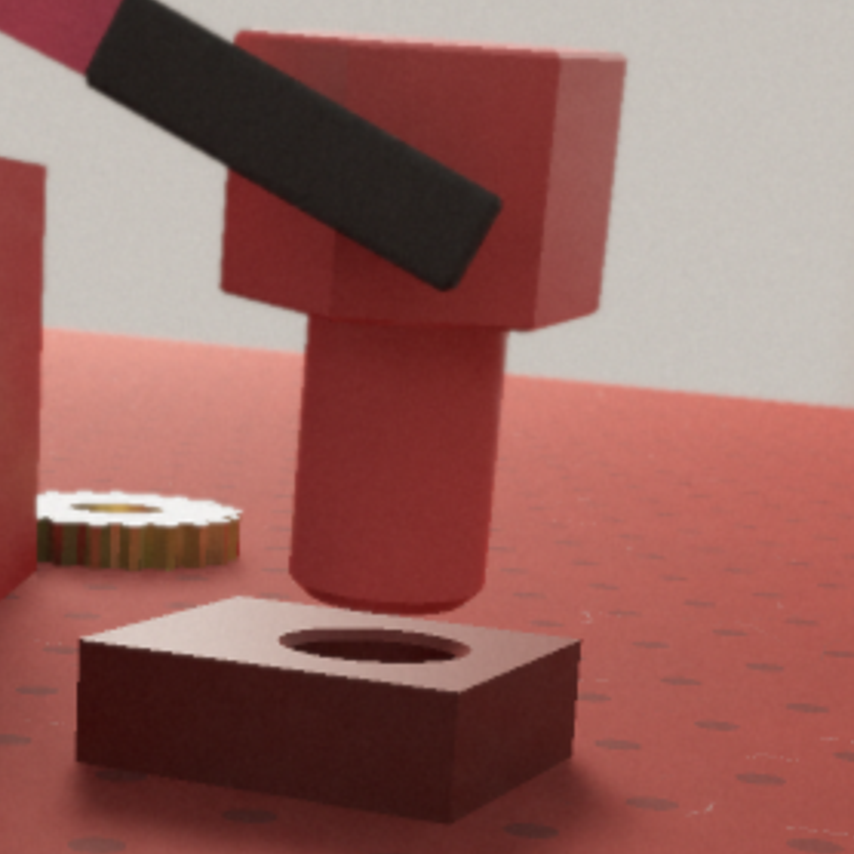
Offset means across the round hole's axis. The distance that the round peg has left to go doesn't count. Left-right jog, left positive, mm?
1 mm
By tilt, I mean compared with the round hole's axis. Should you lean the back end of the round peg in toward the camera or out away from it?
away
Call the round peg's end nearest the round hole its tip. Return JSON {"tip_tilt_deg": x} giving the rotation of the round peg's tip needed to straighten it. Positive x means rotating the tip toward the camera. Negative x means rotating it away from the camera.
{"tip_tilt_deg": 6}
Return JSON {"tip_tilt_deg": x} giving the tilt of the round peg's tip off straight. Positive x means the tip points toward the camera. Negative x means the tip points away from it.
{"tip_tilt_deg": -6}
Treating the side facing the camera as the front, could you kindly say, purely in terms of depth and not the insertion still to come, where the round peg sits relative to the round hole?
In front of it
